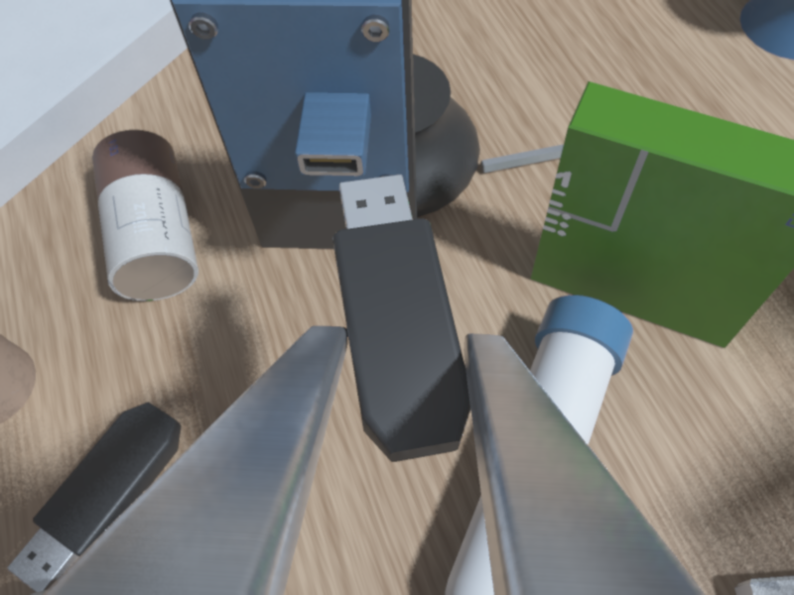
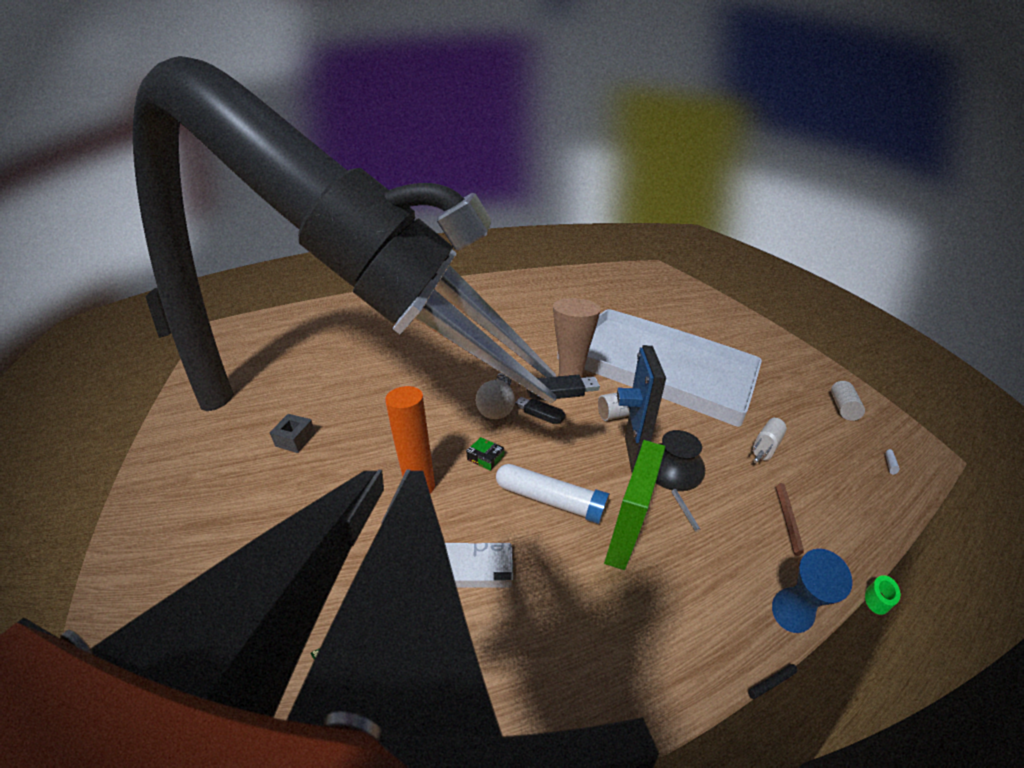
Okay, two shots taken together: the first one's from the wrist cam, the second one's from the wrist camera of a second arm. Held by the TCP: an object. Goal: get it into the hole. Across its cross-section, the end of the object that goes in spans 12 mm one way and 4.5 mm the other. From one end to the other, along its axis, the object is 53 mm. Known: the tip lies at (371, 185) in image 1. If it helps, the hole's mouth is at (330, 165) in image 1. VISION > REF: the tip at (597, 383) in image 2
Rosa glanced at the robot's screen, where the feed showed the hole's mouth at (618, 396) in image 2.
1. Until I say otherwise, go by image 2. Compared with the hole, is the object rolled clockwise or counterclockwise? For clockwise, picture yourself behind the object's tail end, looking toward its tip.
Clockwise
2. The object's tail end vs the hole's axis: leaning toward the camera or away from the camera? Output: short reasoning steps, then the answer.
If it were straight, the object would be seen about 82° from end-on
It's seen about 72° from end-on
Its tail end leans 82 - 72 = 10° toward the camera, so its tip points away from the camera
Answer: Toward
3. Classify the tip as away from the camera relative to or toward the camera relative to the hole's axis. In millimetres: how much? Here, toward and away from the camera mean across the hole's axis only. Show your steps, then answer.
Image 2: tip at (597, 383), hole at (618, 396)
Image 1: tip at (371, 185), hole at (330, 165)
Let g be the gap along the axis, d the offset away from image 2's camera, and s the offset downward in image 2
s ≈ -9.2 mm
In image 2 it looks 16.2 mm out along the axis: 0.98 g + 0.19 d = 16.2
In image 1 it looks 8.1 mm across the axis (right is positive): -0.71 d + 0.71 s = 8.1
Solving: g = 20.5 mm, d = -20.6 mm
Answer: 20.6 mm toward
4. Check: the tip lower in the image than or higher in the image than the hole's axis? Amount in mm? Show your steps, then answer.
Tip at (597, 383), hole at (618, 396)
Gap along the axis ≈ 20.4 mm
Pushed straight in, it lands at (623, 385)
Its miss has a component of 11.8 px up in the image
Scale that way ≈ 1.29 px/mm
Offset = 11.8 / 1.29 = 9.1 mm
Answer: 9.1 mm higher
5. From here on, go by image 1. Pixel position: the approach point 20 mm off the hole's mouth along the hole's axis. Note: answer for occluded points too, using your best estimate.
(321, 237)
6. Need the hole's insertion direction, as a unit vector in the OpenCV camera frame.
[0.05, -0.87, 0.49]
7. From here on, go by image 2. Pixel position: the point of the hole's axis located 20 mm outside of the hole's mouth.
(593, 395)
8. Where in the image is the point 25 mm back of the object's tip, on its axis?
(565, 386)
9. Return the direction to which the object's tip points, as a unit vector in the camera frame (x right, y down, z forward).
[0.99, -0.09, 0.12]
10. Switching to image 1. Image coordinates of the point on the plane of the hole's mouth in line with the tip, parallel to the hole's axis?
(378, 106)
